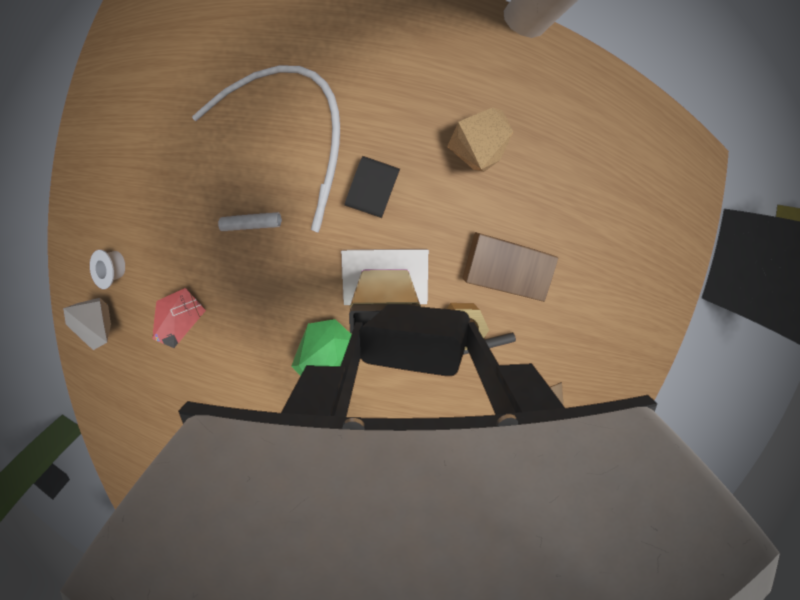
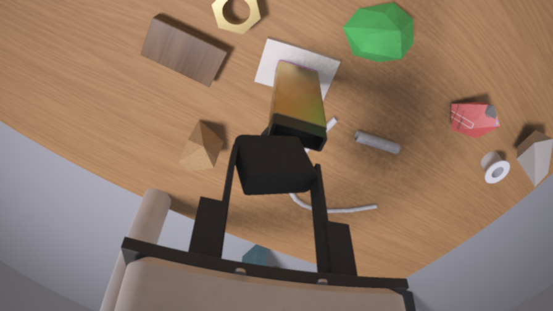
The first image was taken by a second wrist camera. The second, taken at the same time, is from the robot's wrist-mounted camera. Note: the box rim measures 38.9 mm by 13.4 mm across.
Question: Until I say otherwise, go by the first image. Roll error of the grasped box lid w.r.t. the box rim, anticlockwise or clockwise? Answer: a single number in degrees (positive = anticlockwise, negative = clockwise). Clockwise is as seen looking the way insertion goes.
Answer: 0.0
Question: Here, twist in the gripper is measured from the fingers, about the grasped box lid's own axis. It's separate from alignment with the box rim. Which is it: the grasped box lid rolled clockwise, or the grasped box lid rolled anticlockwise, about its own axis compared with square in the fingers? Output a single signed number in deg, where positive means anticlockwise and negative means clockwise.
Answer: 0.1
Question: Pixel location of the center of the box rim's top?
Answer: (385, 322)
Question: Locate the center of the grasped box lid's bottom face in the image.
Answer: (425, 323)
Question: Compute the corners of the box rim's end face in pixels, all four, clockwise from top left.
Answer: (348, 311), (421, 310), (421, 333), (349, 334)
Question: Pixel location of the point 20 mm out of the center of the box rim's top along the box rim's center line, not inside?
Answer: (385, 337)
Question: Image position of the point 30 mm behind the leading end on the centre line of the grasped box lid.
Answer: (408, 349)
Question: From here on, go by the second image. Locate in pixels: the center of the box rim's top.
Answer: (297, 137)
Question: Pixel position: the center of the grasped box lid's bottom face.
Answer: (266, 145)
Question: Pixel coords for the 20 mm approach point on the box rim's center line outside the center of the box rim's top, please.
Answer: (298, 157)
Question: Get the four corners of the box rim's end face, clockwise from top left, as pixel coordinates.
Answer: (273, 122), (328, 137), (320, 152), (267, 137)
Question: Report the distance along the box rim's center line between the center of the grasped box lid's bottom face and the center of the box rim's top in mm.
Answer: 13 mm
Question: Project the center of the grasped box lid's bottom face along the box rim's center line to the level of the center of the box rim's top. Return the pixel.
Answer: (267, 134)
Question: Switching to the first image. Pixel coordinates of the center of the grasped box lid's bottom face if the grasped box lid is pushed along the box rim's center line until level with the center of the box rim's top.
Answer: (423, 315)
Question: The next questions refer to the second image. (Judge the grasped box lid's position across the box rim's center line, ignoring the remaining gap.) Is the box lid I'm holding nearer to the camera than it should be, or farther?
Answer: It's nearer than it should be.
